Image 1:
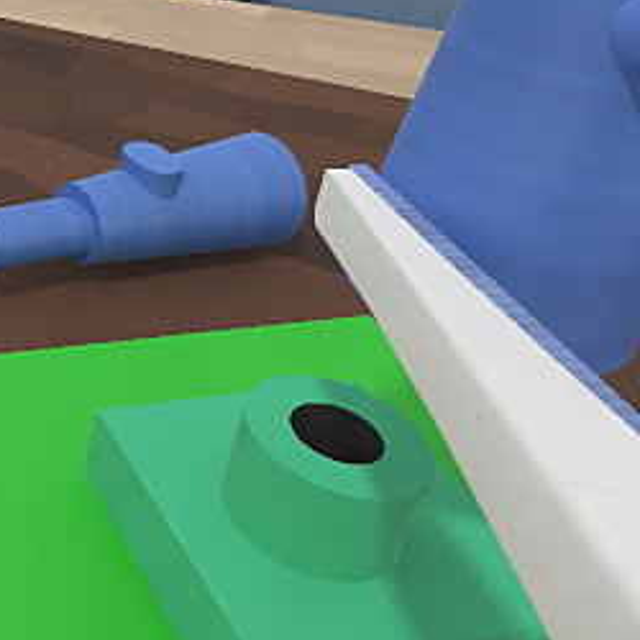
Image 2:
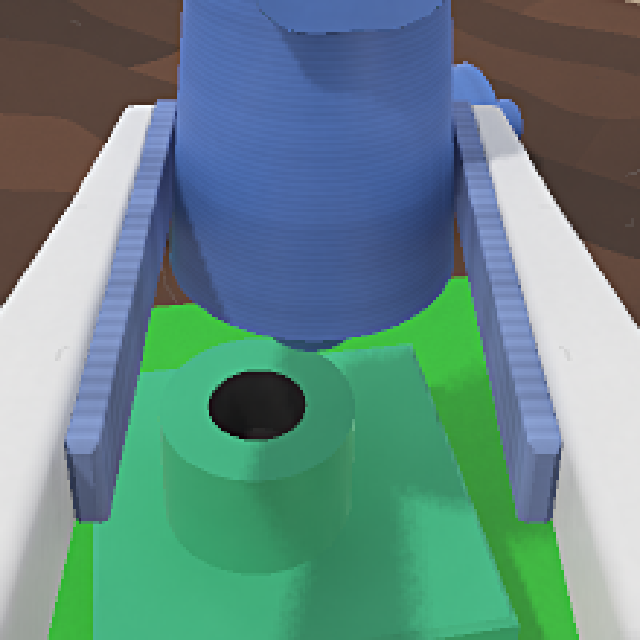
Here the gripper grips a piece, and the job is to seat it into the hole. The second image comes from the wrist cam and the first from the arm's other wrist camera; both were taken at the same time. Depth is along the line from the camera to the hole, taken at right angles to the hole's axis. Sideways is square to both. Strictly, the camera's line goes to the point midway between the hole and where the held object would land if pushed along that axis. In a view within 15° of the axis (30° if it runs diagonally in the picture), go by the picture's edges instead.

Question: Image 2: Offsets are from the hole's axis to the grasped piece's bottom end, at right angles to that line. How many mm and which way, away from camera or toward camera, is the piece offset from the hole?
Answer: 5.4 mm toward the camera.
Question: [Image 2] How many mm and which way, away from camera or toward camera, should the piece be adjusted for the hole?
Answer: 5.4 mm away from the camera.
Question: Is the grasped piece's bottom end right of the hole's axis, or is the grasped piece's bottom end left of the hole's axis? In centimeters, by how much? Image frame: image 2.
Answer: 0.48 cm right
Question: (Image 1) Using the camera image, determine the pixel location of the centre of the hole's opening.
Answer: [336, 432]
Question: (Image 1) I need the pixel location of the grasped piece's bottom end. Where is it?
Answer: [452, 358]
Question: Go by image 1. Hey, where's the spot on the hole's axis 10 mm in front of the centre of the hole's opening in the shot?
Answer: [362, 361]
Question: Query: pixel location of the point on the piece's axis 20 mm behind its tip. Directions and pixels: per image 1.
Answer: [526, 182]
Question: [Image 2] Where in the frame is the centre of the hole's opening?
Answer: [257, 404]
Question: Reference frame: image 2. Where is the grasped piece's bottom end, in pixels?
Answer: [310, 320]
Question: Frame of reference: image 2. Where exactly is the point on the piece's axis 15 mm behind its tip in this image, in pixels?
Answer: [313, 174]
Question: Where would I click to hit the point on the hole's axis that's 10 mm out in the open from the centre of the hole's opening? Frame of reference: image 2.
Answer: [256, 323]
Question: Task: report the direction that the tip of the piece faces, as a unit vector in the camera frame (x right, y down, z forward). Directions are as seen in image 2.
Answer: [-0.02, 0.89, 0.46]
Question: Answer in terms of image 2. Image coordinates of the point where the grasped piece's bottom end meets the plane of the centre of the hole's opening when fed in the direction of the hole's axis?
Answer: [307, 445]
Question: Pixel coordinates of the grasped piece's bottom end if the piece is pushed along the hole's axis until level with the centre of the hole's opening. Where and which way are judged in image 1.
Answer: [406, 469]
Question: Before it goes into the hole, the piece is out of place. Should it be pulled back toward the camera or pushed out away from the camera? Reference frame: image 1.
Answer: Pushed out
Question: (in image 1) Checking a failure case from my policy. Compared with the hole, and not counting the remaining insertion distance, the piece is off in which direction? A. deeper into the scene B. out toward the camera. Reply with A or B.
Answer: B
